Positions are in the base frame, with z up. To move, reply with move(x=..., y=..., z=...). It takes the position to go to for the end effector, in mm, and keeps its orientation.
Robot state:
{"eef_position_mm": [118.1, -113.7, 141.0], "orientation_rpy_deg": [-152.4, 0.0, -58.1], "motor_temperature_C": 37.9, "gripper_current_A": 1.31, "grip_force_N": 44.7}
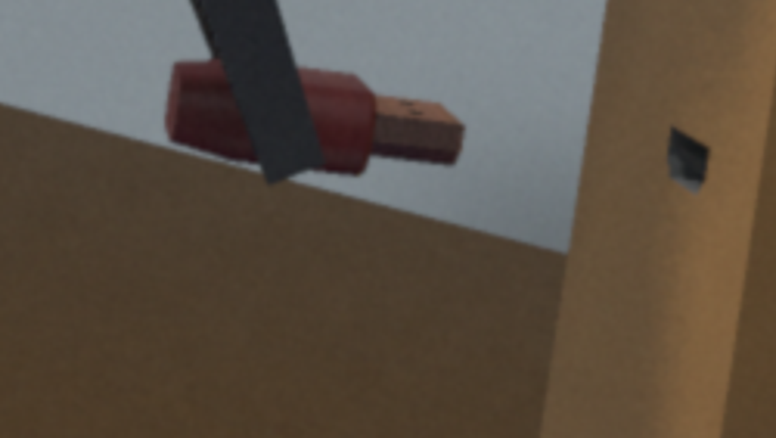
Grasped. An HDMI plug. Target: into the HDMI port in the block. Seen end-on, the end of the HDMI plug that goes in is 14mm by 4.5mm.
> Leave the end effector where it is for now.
move(x=118.1, y=-113.7, z=141.0)
